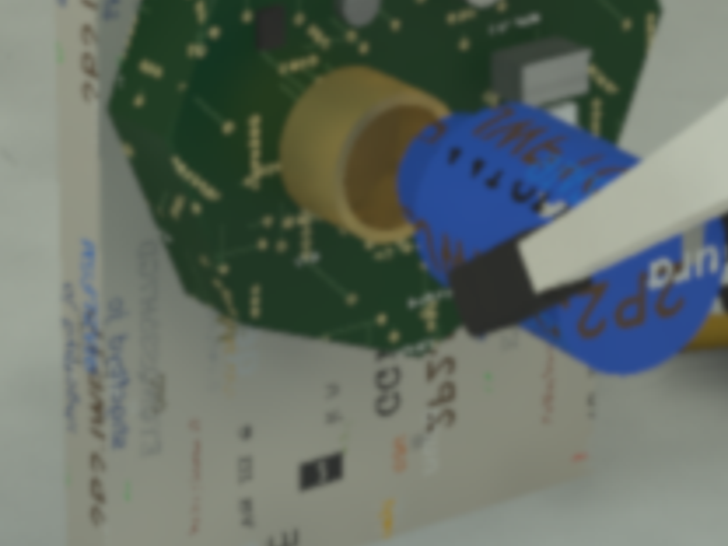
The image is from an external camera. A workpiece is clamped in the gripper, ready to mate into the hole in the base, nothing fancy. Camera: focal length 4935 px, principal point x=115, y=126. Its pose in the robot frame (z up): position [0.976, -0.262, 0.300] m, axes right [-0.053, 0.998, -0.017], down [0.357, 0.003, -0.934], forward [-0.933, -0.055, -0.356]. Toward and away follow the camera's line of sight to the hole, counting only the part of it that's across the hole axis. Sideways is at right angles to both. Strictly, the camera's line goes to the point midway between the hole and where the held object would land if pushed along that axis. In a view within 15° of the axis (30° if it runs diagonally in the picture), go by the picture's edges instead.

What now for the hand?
Move the workpiece 2 mm down in the image and 4 mm towards the camera. Then slide it straight in.
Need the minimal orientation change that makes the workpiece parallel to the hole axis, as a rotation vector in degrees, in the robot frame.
[0, 0, 2]
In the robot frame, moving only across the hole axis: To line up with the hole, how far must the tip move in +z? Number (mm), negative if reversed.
0
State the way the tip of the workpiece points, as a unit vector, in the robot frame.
[-0.82, -0.57, 0.00]
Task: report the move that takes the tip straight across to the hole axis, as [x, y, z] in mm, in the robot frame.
[2.9, -3.9, 0.5]
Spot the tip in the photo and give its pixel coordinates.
x=447, y=173
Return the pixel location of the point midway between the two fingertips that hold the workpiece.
x=590, y=267
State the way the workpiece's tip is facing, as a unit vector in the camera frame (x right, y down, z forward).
[-0.52, -0.30, 0.80]
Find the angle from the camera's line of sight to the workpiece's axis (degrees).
41 degrees
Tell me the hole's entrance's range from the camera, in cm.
63.6 cm
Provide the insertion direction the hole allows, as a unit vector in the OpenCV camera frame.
[-0.56, -0.29, 0.78]
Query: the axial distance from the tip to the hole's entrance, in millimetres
4 mm
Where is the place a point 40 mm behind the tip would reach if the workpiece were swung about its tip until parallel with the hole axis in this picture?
x=646, y=269
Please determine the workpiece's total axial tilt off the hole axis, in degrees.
2 degrees
